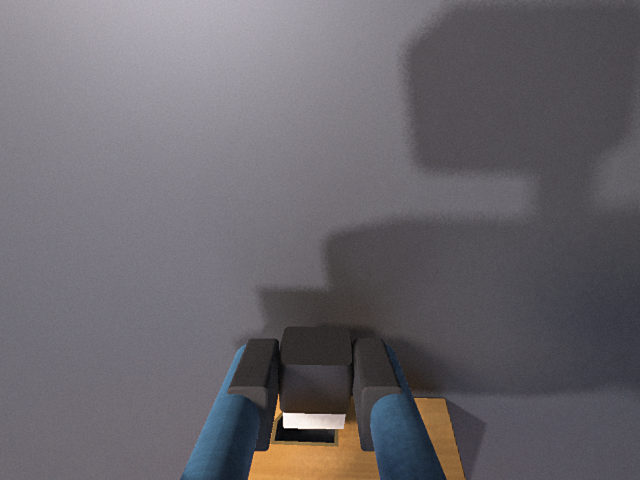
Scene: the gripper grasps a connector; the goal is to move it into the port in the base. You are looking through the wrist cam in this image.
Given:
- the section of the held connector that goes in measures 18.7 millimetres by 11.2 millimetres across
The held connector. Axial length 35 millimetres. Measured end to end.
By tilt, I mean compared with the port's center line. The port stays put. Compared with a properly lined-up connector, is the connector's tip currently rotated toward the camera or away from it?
The tip is rotated 9° away from the camera.
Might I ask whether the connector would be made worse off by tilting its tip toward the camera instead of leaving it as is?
No
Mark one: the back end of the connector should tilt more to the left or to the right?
left
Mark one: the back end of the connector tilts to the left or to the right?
right
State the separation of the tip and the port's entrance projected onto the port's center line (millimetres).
6.3 mm
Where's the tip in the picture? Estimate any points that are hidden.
(313, 411)
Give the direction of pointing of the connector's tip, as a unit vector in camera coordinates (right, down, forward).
[-0.03, 0.78, 0.62]
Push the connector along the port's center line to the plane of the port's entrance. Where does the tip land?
(314, 424)
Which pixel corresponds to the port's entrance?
(305, 425)
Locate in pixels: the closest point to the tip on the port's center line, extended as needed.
(305, 413)
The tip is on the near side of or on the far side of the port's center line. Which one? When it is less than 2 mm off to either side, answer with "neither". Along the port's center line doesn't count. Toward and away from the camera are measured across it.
neither
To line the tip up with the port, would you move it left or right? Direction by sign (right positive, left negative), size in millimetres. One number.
-2.9
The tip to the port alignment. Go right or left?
left
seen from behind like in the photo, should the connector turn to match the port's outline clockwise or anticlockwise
clockwise
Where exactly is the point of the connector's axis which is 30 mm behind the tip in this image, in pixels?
(316, 355)
